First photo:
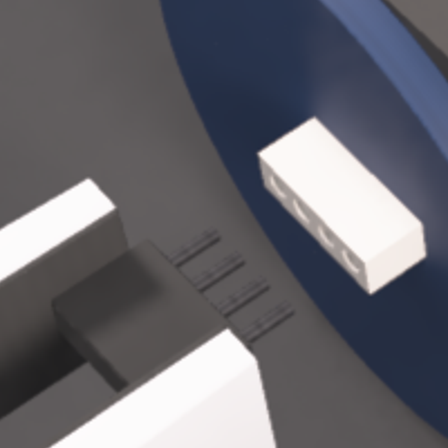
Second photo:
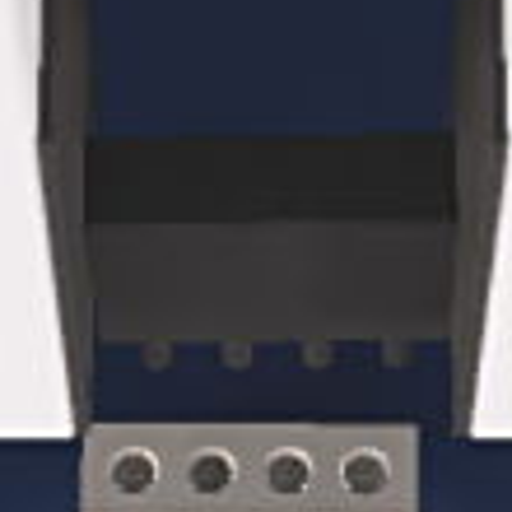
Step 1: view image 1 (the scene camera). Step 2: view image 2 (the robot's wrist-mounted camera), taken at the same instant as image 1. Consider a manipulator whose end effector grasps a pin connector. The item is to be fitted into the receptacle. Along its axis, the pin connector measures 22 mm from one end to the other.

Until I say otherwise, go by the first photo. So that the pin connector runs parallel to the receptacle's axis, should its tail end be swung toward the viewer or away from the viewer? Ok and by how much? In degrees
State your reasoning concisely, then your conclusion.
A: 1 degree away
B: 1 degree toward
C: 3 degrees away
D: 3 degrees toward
Leading end at (252, 270)
20 mm back along its center line: (119, 358)
If it were straight, that would be at (118, 359)
The difference has a component of 1.5 px toward the viewer
At about 1.62 px/mm, that's 1.5 / 1.62 = 0.9 mm
Its tail end leans asin(0.9 / 20) = 3° that way, so its leading end points away from the viewer
=> C
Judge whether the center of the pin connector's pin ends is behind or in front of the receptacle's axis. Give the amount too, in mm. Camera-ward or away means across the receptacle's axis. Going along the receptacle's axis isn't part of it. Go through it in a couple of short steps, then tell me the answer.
The first photo: leading end at (252, 270), receptacle at (313, 223)
The second photo: leading end at (278, 354), receptacle at (249, 470)
Let g be the gap along the axis, d the offset away from the first photo's camera, and s the offset downward in the first photo
s ≈ 0.6 mm
In the first photo it looks 9.5 mm out along the axis: 0.96 g + 0.28 d = 9.5
In the second photo it looks 7.4 mm out along the axis: 0.44 g + 0.74 d + 0.5 s = 7.4
Solving: g = 8.6 mm, d = 4.5 mm
=> 4.5 mm behind
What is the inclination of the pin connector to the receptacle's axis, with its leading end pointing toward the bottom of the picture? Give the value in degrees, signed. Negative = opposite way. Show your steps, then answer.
Leading end at (252, 270)
20 mm back along its center line: (119, 358)
If it were straight, that would be at (118, 359)
The difference has a component of 0.2 px toward the top of the picture
At about 8.25 px/mm, that's 0.2 / 8.25 = 0.0 mm
Its tail end leans asin(0.0 / 20) = 0° that way
=> 0
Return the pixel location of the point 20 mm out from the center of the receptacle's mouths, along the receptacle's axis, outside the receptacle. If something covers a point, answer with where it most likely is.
(180, 312)
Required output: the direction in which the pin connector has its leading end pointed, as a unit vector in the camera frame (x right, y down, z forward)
[0.74, -0.51, 0.44]
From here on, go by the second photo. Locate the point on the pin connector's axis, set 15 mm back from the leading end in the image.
(272, 241)
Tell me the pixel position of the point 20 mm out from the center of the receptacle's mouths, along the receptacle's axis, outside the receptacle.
(247, 322)
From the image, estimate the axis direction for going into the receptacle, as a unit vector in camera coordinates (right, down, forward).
[0.00, 0.37, 0.93]
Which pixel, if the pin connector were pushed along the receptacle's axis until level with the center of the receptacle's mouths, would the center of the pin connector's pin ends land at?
(277, 416)
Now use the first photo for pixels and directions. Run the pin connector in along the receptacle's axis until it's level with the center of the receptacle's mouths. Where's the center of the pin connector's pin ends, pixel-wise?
(308, 232)
